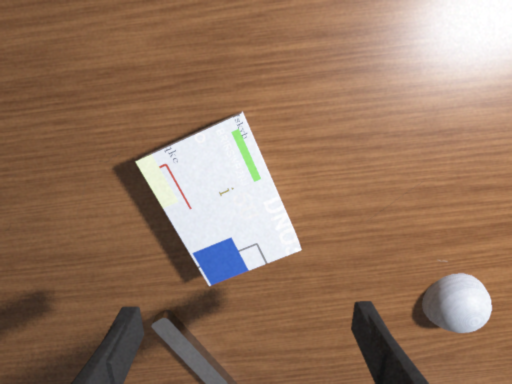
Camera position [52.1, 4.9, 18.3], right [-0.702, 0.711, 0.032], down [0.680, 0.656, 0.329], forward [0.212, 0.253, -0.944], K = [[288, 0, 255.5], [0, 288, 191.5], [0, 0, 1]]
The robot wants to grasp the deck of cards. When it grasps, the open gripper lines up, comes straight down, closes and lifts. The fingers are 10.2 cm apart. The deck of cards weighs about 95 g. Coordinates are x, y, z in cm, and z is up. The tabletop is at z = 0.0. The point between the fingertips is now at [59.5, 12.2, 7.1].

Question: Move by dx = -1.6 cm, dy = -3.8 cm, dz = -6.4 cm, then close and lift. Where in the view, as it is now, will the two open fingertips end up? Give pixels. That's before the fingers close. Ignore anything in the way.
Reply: [144, 200] and [301, 198]

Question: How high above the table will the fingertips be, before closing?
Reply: 0.7 cm

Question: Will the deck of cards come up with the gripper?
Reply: Yes.
